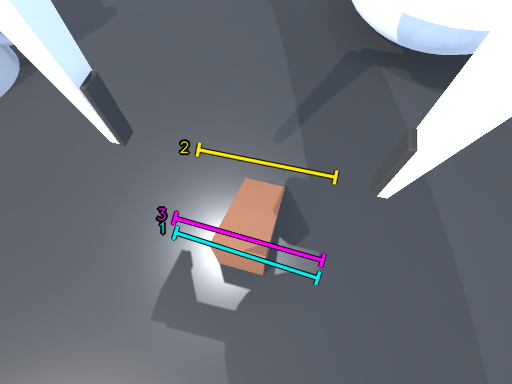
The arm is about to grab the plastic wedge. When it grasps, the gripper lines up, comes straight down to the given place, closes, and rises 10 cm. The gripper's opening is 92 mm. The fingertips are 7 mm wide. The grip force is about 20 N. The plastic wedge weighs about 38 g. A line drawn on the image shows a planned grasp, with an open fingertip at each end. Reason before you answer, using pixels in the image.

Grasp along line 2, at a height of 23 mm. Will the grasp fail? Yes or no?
Open fingertips: (198, 149) and (335, 177)
Way in: clear.
Between the pads: nothing. They close 19 mm short of it.
Answer: Yes
